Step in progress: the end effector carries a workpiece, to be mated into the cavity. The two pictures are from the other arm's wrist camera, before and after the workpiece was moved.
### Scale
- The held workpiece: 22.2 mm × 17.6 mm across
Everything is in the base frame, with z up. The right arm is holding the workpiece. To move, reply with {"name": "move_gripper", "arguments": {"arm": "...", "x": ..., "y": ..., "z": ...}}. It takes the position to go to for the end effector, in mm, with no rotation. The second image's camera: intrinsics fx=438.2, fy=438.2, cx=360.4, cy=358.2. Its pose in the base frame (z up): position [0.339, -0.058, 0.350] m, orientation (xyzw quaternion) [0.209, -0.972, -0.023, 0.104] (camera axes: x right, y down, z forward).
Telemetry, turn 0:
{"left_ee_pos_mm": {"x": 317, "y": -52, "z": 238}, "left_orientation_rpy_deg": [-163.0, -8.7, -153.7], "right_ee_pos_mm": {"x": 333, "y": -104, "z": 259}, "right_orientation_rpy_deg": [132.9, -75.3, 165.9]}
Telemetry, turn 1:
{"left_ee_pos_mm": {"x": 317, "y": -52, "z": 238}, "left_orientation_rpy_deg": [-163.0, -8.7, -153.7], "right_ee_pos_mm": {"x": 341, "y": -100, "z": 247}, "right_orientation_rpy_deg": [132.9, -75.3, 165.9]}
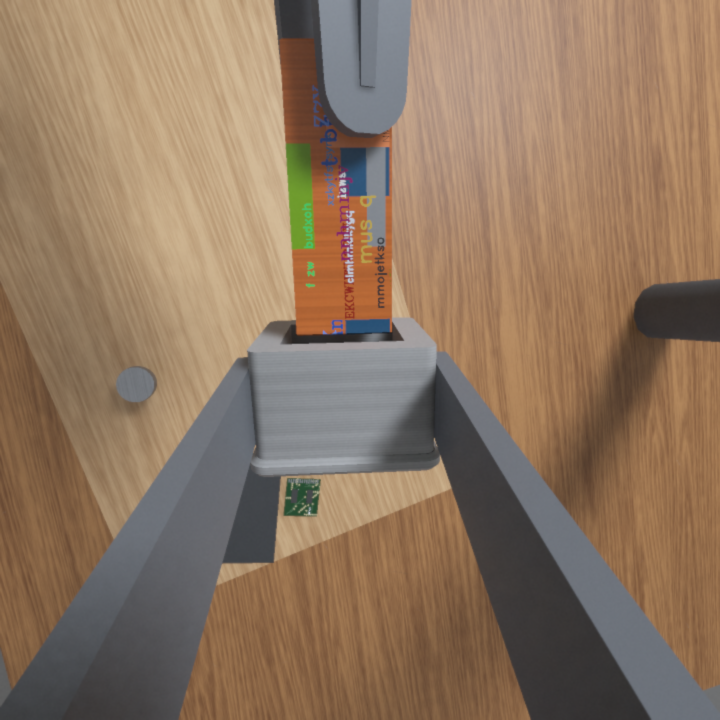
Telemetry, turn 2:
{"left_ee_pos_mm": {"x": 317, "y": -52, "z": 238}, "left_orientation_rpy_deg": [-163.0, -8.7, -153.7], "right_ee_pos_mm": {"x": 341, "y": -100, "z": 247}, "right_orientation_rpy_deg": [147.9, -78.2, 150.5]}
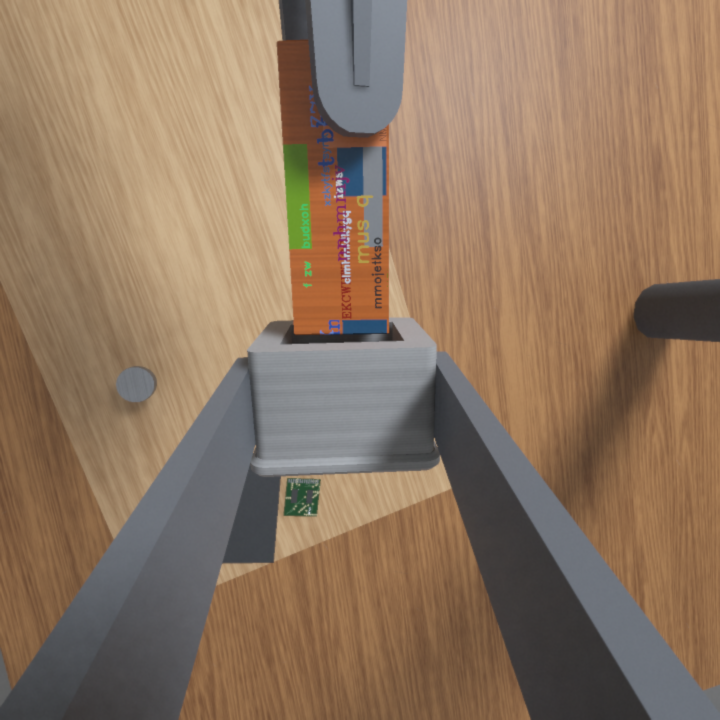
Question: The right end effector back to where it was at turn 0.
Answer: {"name": "move_gripper", "arguments": {"arm": "right", "x": 333, "y": -104, "z": 259}}
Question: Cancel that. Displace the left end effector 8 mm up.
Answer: {"name": "move_gripper", "arguments": {"arm": "left", "x": 317, "y": -52, "z": 246}}
